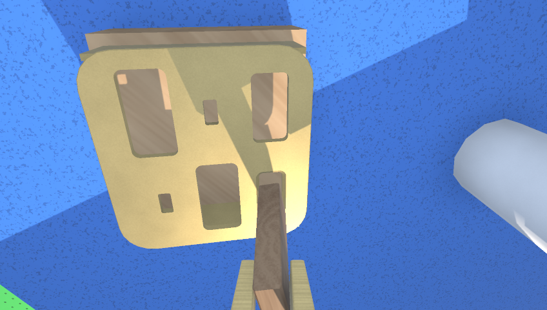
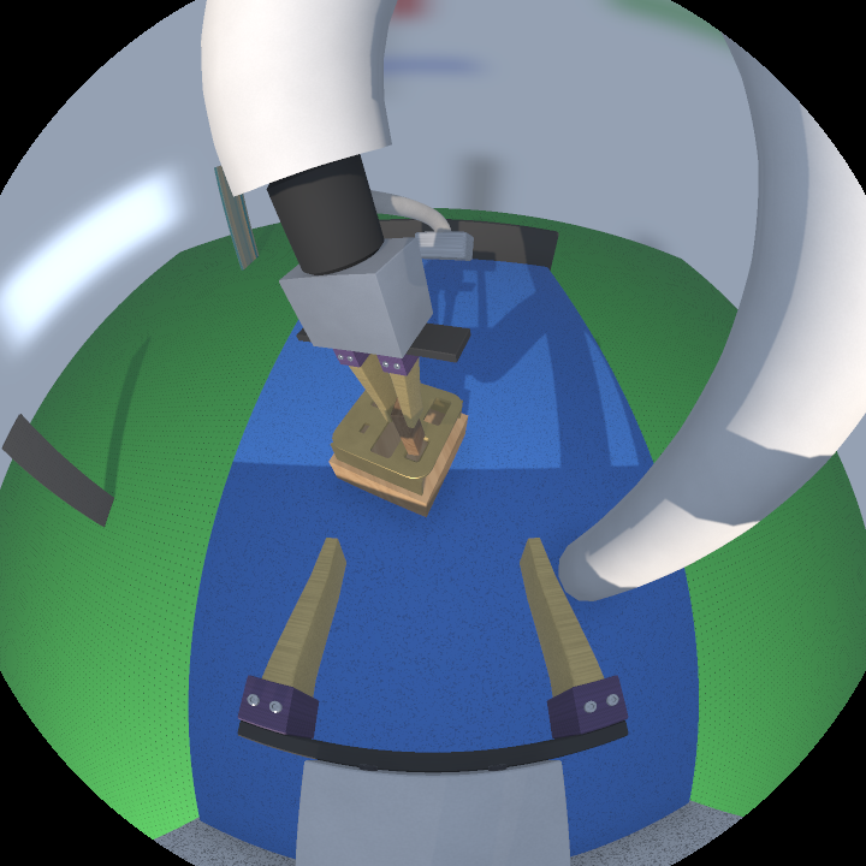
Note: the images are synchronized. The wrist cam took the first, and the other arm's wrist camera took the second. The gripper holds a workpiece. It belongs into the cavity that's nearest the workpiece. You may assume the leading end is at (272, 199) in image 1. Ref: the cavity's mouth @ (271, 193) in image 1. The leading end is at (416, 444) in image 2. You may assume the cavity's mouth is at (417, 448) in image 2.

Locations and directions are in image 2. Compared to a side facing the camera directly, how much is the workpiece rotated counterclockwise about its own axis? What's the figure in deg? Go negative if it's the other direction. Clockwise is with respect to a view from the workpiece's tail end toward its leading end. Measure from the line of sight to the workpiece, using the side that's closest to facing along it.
-33
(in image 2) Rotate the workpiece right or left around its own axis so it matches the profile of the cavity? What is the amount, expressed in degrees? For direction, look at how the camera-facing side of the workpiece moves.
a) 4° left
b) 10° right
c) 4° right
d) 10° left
d
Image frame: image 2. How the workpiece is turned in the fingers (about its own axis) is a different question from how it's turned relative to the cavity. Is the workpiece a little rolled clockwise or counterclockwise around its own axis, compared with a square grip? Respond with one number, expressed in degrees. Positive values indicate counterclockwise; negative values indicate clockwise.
10
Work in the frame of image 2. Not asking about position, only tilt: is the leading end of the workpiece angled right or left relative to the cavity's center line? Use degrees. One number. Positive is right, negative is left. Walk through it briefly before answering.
Leading end at (416, 444)
20 mm back along its center line: (412, 432)
If it were straight, that would be at (416, 432)
The difference has a component of 4.1 px left
At about 1.12 px/mm, that's 4.1 / 1.12 = 3.7 mm
Its tail end leans asin(3.7 / 20) = 11° that way, so its leading end points right
=> 11
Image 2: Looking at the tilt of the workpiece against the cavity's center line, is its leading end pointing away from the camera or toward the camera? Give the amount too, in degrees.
2° away
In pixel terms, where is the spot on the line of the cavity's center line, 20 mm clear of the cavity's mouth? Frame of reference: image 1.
(276, 215)
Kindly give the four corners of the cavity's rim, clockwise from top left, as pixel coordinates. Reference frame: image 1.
(259, 175), (282, 173), (282, 210), (260, 212)
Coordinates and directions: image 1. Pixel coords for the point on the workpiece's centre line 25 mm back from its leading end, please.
(272, 233)
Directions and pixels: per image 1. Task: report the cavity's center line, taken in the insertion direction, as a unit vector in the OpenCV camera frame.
[-0.15, -0.44, 0.89]
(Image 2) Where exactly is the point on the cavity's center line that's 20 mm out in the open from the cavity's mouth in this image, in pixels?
(416, 435)
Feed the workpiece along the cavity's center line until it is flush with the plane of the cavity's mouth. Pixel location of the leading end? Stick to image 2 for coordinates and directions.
(416, 447)
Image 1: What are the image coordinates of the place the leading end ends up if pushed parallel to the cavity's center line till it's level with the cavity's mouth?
(271, 193)
